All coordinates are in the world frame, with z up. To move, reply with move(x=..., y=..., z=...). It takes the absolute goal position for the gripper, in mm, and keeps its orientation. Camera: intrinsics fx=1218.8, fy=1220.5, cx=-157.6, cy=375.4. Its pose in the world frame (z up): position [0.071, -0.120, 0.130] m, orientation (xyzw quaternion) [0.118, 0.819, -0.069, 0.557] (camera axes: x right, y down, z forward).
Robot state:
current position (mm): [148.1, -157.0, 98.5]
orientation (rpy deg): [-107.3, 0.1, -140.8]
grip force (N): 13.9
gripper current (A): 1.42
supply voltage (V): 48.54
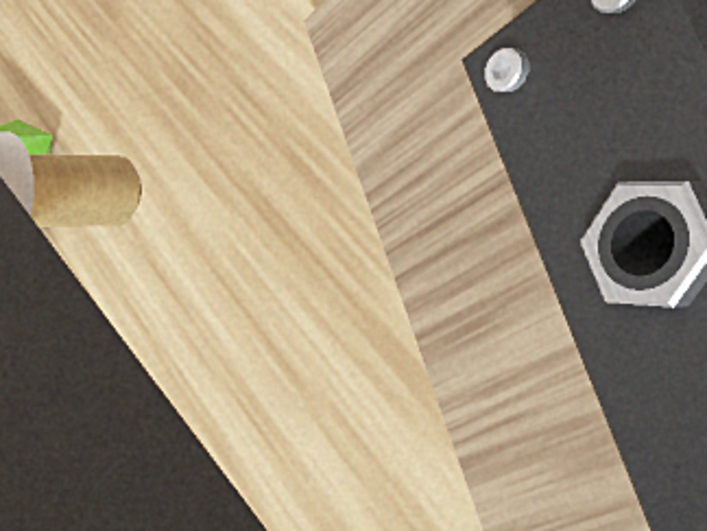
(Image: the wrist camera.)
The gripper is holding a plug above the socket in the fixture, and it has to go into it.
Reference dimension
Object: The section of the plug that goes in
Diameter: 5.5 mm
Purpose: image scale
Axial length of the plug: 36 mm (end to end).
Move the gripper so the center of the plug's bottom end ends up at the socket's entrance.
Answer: move(x=145.6, y=-152.9, z=44.4)
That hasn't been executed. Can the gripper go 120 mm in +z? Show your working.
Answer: Now at [148.1, -157.0, 98.5]
Move by [0.0, 0.0, 120.0]
x: 148.1 + 0.0 = 148.1
y: -157.0 + 0.0 = -157.0
z: 98.5 + 120.0 = 218.5
So: move(x=148.1, y=-157.0, z=218.5)
